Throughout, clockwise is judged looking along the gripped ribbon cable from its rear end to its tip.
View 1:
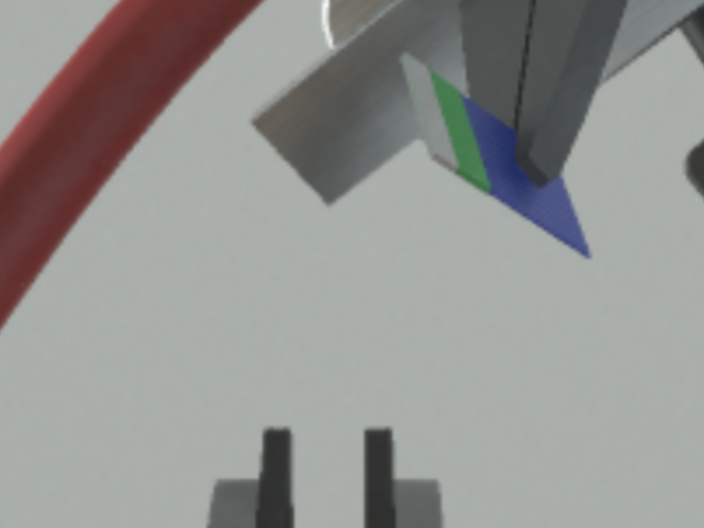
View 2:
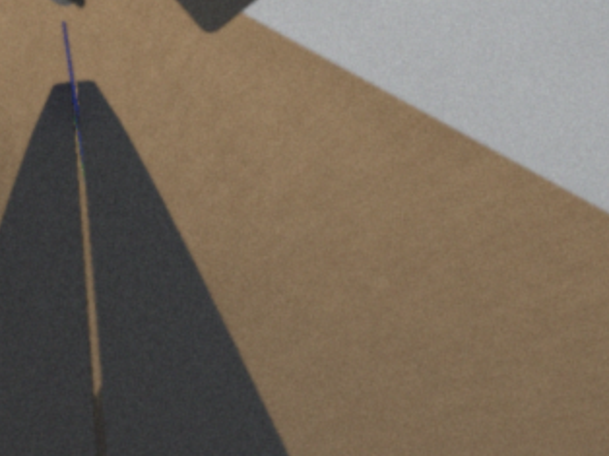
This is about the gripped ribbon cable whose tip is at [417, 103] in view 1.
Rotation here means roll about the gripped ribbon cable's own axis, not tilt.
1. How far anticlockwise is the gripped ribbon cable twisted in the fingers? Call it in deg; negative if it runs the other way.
+3
